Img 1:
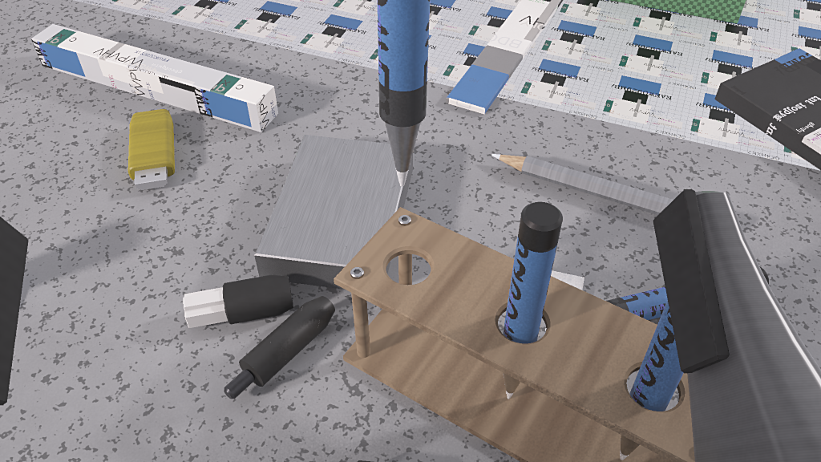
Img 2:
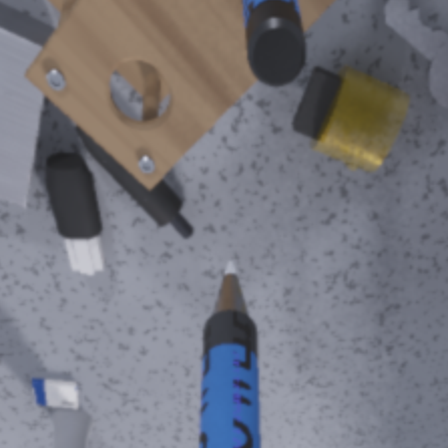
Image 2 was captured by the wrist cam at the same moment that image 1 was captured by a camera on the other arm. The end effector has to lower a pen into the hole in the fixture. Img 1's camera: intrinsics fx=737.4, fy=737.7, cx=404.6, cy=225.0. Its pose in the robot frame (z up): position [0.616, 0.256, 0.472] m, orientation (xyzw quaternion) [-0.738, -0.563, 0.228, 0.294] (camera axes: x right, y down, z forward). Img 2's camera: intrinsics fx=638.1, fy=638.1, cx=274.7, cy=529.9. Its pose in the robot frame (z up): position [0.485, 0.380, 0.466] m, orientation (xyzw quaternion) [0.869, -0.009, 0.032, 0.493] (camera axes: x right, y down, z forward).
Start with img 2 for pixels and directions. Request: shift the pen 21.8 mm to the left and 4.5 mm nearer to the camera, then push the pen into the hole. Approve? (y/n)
Yes. It's already straight, so go ahead.
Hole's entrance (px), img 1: x=408, y=265
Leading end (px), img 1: x=402, y=185
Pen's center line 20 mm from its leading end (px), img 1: x=402, y=120
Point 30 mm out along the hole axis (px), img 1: x=408, y=200
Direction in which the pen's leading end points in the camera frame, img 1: [-0.01, 0.72, 0.70]
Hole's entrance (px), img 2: x=139, y=95
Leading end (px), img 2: x=230, y=263
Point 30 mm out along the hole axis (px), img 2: x=133, y=162
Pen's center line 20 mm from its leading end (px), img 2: x=230, y=324
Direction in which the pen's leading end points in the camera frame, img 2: [-0.03, -0.85, 0.53]
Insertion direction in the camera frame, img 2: [-0.06, -0.86, 0.51]
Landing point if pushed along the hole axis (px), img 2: x=224, y=124
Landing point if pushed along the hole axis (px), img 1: x=403, y=320
